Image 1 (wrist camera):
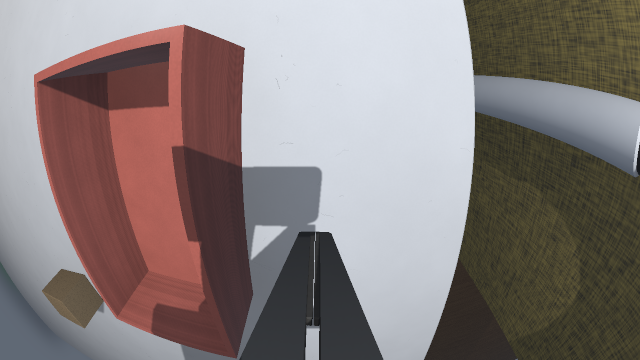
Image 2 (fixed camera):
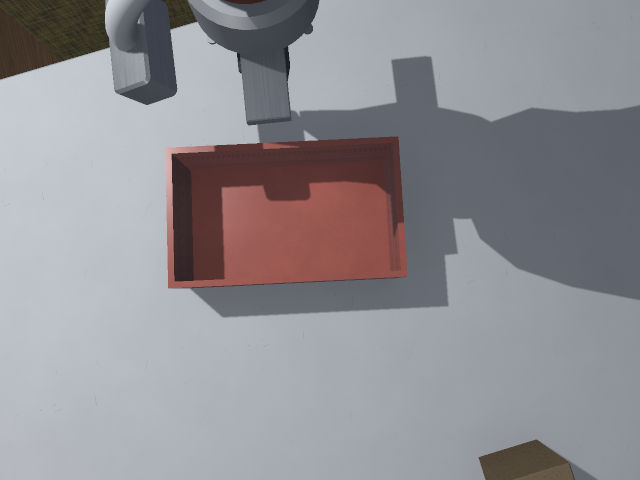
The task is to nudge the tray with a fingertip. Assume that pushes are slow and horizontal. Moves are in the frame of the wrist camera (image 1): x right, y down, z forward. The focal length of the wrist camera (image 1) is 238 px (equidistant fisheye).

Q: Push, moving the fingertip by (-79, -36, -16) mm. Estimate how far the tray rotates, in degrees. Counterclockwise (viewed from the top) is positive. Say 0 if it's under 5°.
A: 32

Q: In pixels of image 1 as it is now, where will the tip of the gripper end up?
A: (131, 147)

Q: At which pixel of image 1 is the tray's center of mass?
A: (153, 208)

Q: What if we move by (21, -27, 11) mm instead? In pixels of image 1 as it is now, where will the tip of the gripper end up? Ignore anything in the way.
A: (362, 169)

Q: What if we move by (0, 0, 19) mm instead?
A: (315, 226)
